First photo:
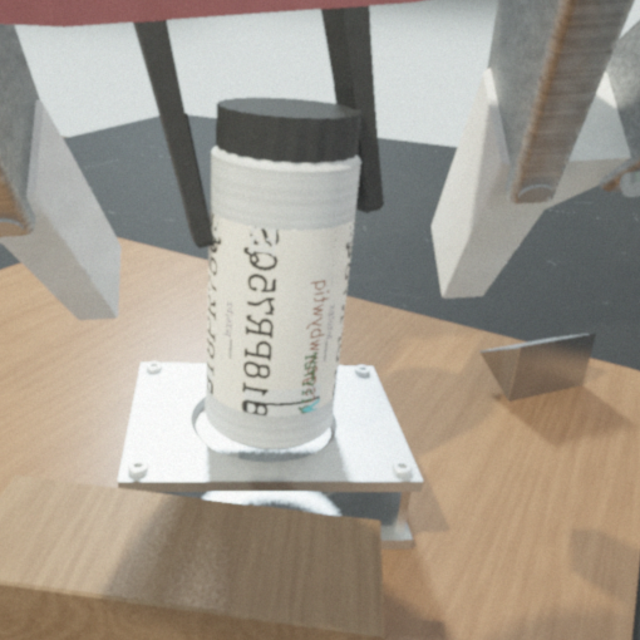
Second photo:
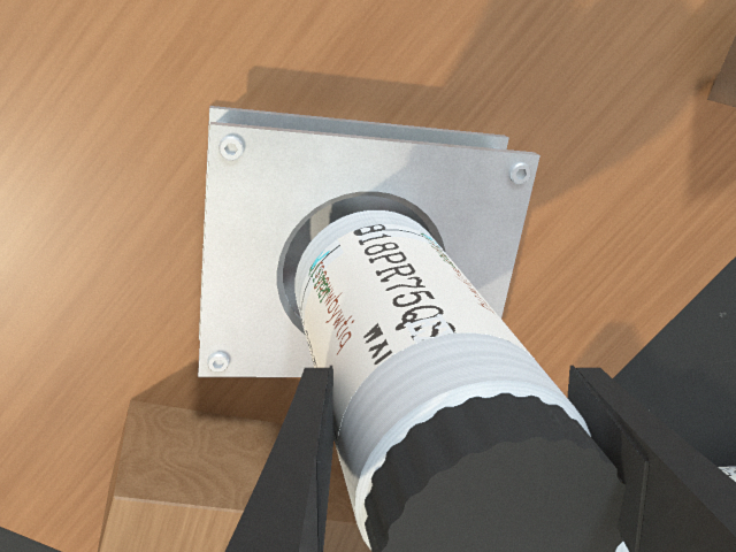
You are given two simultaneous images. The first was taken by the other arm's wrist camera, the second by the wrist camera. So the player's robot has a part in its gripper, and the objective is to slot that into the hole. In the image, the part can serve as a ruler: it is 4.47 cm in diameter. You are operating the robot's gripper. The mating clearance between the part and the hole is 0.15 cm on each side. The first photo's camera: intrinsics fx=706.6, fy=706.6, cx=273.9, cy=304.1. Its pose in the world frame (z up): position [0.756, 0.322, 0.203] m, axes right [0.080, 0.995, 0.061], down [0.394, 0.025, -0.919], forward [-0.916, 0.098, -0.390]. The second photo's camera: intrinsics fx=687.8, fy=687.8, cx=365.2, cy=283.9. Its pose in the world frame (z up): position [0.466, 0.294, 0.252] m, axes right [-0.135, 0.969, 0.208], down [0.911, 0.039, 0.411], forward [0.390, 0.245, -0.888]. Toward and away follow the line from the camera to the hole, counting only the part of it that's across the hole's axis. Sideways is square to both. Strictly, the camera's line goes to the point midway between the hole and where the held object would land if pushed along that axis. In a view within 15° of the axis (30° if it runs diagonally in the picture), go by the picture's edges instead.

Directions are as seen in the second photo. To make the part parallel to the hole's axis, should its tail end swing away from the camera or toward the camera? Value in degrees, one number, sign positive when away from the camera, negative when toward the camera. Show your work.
If it were straight, the part would be seen about 27° from end-on
It's seen about 27° from end-on
Its tail end leans 27 - 27 = 0°
So: 0
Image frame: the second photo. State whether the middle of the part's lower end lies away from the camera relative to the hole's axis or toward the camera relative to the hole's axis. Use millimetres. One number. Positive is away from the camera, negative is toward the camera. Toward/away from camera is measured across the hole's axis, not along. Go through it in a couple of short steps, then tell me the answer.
The second photo: leading end at (369, 279), hole at (363, 274)
The first photo: leading end at (268, 416), hole at (264, 418)
Let g be the gap along the axis, d the offset away from the second photo's camera, and s the offset to the right in the second photo
s ≈ 0.8 mm
In the second photo it looks 2.0 mm out along the axis: 0.45 g + 0.89 d = 2.0
In the first photo it looks 0.9 mm out along the axis: 0.85 g - 0.42 d + 0.33 s = 0.9
Solving: g = 1.5 mm, d = 1.5 mm
So: +1.5
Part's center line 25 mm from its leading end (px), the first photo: (273, 352)
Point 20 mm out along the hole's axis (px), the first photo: (267, 368)
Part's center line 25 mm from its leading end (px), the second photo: (389, 318)
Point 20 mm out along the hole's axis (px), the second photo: (378, 304)
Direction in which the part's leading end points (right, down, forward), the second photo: [-0.21, -0.41, 0.89]
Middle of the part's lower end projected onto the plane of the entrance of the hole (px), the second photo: (368, 277)
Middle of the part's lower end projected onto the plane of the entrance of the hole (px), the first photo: (268, 419)
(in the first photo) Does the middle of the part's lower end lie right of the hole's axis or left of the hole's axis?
Right
